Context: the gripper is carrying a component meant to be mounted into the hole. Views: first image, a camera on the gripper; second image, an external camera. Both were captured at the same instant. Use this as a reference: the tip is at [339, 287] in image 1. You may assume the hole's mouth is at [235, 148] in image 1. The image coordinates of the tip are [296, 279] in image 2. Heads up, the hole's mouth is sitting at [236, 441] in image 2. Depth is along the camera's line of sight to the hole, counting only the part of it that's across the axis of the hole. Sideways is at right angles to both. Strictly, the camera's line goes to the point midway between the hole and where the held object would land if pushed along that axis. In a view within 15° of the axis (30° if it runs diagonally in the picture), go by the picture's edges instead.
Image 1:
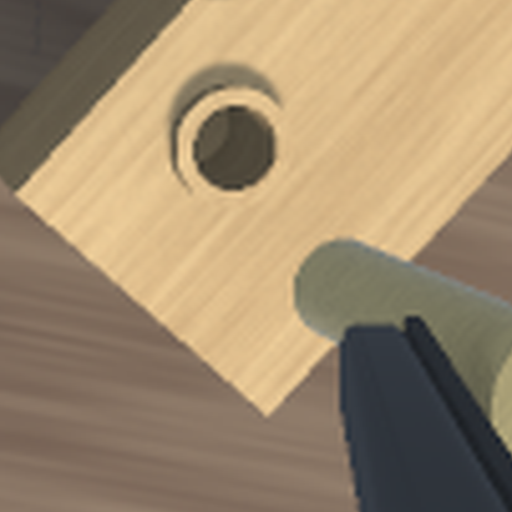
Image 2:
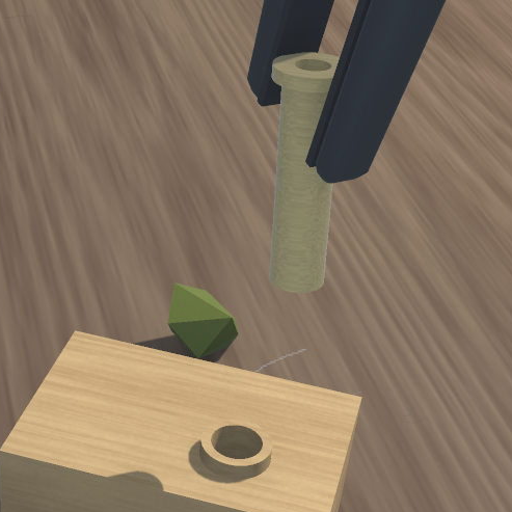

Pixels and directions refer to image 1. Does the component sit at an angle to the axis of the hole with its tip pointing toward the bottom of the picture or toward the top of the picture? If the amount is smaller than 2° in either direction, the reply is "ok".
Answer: down
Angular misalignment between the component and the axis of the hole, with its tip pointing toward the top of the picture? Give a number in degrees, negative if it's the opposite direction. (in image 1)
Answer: -4
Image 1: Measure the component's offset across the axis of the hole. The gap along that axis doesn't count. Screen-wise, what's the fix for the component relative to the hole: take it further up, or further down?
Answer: Take it further up on the screen.
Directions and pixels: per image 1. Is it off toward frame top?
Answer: No
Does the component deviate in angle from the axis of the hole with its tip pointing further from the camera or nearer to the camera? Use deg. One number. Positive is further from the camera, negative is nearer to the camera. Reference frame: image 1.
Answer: -5
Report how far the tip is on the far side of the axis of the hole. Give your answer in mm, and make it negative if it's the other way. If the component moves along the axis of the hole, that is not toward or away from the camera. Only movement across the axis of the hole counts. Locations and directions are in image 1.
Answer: 4.0
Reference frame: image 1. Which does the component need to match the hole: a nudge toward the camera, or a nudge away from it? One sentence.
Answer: It needs a nudge toward the camera.
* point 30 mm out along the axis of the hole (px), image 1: [337, 202]
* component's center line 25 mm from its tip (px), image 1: [496, 363]
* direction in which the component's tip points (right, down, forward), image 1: [-0.32, -0.22, 0.92]
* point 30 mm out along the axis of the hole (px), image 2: [256, 292]
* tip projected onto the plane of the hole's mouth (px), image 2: [273, 430]
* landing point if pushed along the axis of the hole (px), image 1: [236, 219]
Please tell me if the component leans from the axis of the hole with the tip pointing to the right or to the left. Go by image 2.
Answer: right
